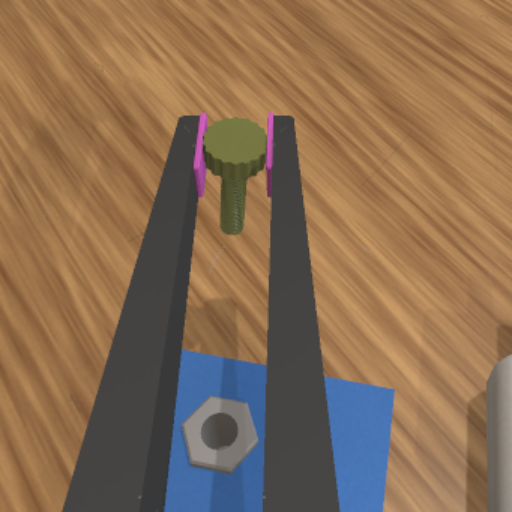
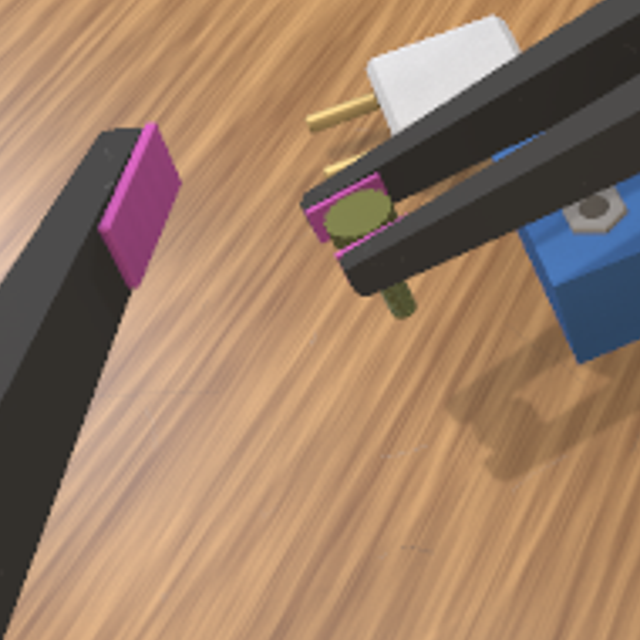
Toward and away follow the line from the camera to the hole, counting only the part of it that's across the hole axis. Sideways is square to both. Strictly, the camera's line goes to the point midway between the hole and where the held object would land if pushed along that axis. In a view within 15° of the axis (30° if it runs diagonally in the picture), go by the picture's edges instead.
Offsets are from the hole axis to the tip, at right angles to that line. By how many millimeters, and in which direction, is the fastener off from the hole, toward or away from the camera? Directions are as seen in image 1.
40.8 mm away from the camera
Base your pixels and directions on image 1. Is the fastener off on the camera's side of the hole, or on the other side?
the other side
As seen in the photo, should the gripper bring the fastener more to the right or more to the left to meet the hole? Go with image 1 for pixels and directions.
It should bring it more to the left.
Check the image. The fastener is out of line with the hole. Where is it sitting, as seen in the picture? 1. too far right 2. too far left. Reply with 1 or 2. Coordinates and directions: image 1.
1
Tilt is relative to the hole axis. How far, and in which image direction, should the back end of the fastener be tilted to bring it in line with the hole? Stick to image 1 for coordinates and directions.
5° to the left
